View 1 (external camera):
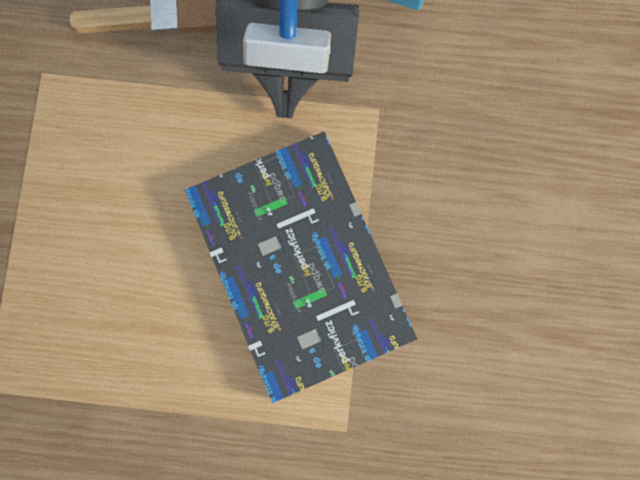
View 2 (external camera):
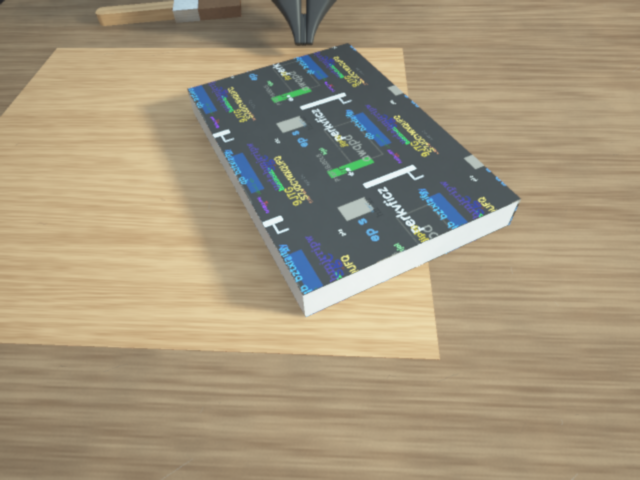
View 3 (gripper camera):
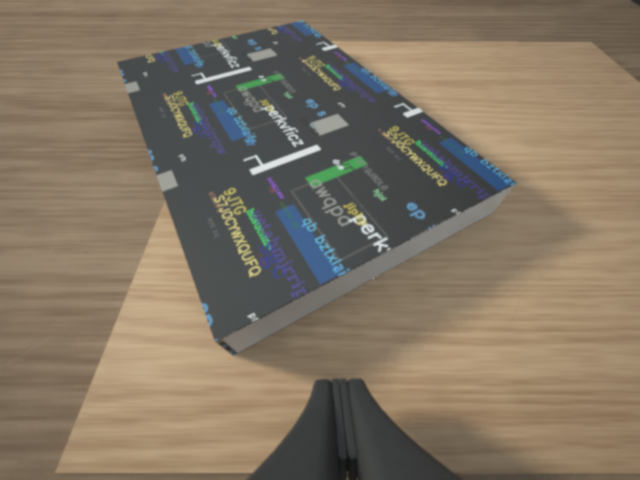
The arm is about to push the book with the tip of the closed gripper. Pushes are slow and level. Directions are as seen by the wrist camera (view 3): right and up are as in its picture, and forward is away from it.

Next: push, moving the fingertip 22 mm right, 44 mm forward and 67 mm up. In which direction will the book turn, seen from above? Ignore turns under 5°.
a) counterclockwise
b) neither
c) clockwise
a

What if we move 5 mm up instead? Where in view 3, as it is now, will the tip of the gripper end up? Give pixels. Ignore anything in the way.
(339, 371)

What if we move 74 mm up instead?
(340, 164)

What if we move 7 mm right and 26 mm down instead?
(358, 466)

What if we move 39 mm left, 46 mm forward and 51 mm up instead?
(253, 235)

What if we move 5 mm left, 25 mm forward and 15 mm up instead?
(322, 321)
